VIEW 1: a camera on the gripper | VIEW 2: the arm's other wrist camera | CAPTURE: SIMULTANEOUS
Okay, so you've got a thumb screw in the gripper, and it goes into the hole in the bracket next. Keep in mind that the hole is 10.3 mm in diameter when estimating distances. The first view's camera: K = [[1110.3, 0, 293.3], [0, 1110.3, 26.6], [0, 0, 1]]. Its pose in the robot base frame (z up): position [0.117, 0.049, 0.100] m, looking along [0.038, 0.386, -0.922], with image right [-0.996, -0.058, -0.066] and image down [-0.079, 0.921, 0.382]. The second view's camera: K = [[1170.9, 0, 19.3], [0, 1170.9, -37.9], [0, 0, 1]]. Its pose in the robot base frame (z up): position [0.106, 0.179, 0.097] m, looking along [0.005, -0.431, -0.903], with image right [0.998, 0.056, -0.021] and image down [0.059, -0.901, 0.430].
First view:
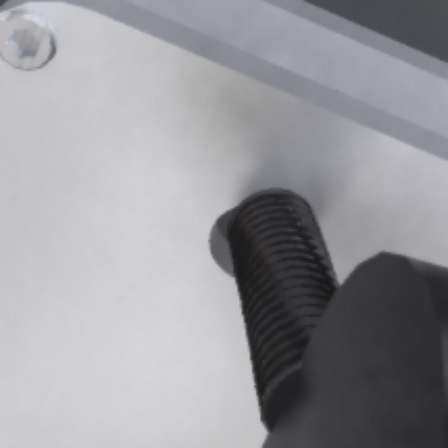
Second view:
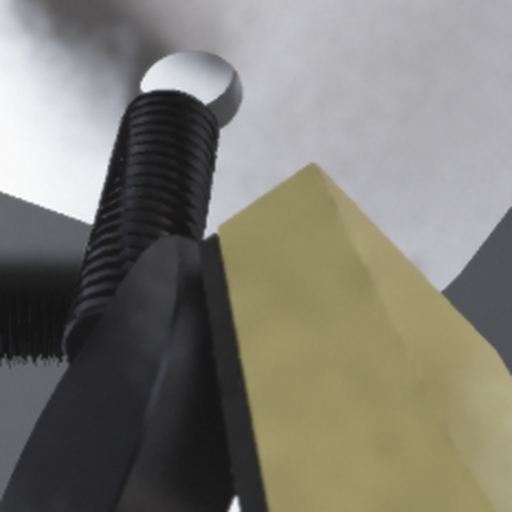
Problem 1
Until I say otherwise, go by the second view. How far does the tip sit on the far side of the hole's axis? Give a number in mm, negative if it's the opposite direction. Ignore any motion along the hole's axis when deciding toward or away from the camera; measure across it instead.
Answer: 2.5
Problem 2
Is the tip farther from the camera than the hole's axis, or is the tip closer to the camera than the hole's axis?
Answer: farther
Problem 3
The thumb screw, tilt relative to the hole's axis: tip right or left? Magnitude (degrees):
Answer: right, 12.7°
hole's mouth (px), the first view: (255, 244)
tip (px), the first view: (272, 227)
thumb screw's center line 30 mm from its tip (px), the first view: (319, 406)
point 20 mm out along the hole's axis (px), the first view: (234, 364)
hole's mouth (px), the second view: (190, 95)
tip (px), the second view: (170, 127)
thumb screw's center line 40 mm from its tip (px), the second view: (100, 459)
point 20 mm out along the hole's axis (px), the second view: (217, 222)
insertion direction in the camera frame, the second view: [0.02, -0.43, 0.90]
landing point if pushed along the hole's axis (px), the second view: (169, 120)
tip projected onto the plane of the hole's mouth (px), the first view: (273, 221)
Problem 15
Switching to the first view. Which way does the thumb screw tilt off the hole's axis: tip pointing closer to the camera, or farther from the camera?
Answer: farther
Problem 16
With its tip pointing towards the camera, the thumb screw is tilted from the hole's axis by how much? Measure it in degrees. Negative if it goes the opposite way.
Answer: -5.0
